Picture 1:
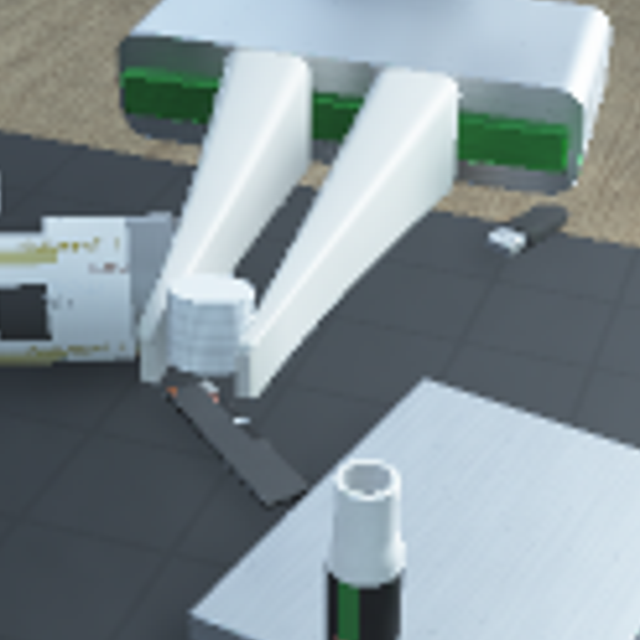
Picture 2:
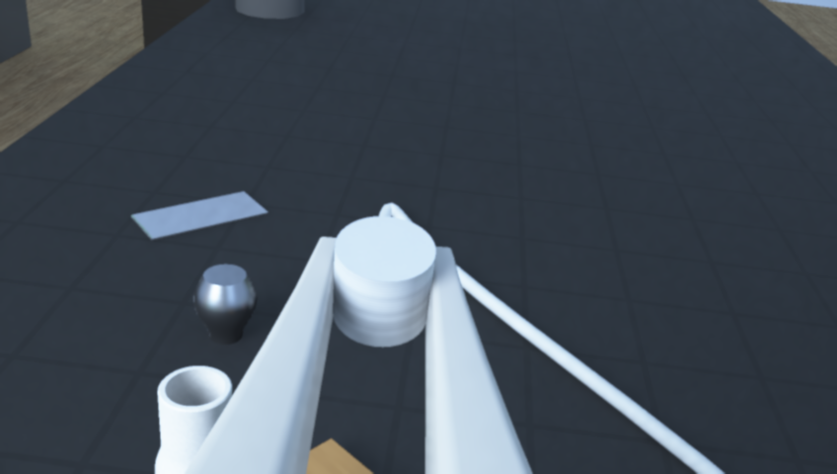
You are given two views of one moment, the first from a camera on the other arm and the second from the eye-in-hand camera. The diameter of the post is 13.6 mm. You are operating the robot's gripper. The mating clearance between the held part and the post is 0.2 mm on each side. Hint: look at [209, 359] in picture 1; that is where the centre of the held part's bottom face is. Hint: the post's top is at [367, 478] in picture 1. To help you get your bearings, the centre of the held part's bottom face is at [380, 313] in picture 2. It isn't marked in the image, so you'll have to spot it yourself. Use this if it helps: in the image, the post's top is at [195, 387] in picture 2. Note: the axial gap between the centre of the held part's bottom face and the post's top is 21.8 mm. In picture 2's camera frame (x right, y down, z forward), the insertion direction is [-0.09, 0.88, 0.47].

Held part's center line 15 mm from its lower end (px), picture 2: [385, 248]

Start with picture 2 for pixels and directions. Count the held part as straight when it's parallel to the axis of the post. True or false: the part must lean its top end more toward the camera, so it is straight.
False

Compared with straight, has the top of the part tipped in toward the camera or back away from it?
It has tipped 11 degrees in toward the camera.

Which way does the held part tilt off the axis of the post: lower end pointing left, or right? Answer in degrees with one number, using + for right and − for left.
+1

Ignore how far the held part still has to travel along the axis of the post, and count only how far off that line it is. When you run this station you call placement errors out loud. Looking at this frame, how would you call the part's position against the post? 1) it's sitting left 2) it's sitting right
2

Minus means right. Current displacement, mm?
-33.3 mm
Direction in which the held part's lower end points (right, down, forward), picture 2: [-0.09, 0.77, 0.63]
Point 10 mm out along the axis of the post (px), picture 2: [193, 344]
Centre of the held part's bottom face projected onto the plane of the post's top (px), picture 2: [371, 409]
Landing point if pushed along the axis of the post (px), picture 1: [214, 447]
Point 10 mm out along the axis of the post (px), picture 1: [368, 439]
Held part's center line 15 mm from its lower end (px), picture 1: [211, 289]

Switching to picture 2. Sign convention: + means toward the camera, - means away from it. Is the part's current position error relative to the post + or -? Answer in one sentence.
The error is +.

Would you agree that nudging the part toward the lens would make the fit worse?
Yes

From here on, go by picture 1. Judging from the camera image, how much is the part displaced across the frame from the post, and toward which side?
32.0 mm toward the left

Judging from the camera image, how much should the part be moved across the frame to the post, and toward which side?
32.0 mm toward the right
